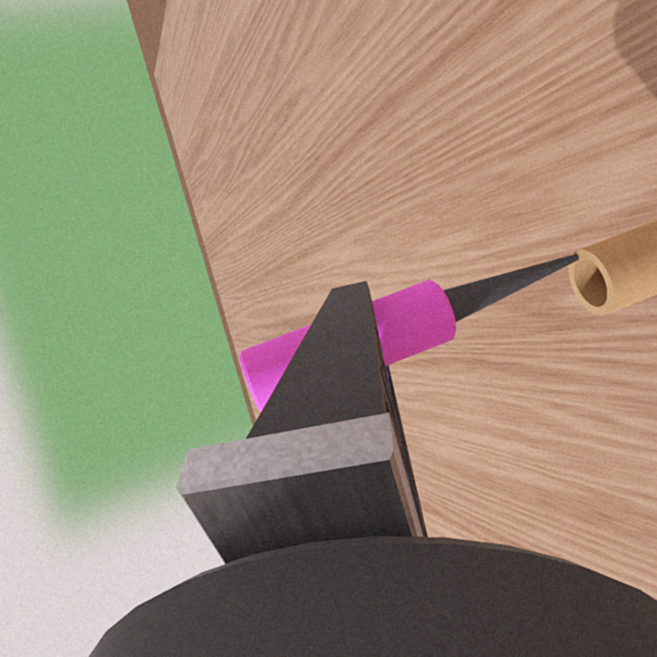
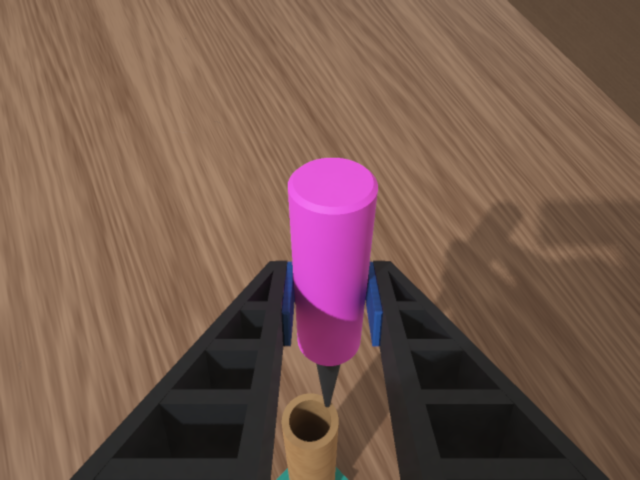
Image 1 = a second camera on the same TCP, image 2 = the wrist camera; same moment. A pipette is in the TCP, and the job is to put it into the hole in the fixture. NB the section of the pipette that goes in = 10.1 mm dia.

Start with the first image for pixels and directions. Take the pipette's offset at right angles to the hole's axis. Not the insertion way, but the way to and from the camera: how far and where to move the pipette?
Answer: 1 mm closer to the camera

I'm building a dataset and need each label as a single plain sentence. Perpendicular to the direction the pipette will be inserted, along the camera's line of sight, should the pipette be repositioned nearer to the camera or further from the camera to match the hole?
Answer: It should be repositioned nearer to the camera.

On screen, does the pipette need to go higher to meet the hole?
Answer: No
